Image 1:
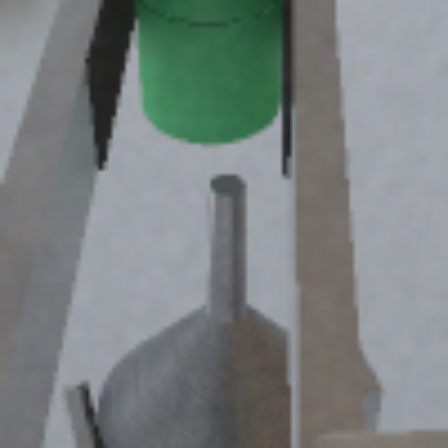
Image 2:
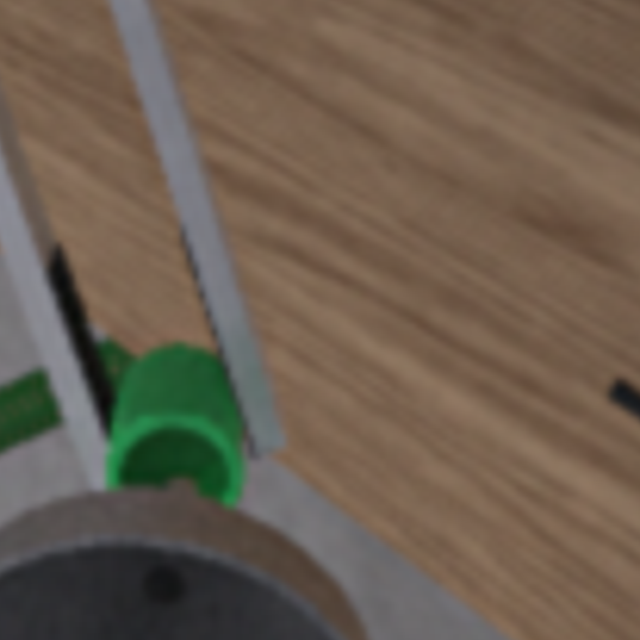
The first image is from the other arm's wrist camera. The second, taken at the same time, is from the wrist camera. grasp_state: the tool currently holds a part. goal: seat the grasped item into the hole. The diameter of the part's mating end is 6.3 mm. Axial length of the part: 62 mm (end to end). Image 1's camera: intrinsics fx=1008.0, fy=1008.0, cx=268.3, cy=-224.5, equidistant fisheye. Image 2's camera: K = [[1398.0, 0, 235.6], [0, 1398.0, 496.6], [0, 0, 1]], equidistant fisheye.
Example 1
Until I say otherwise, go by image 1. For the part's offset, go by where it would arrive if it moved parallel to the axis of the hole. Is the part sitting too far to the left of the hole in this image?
No
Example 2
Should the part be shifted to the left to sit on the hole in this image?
Yes
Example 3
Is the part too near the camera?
Yes
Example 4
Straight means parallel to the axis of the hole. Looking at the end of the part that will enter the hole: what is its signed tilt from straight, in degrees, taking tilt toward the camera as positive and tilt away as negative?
-4°
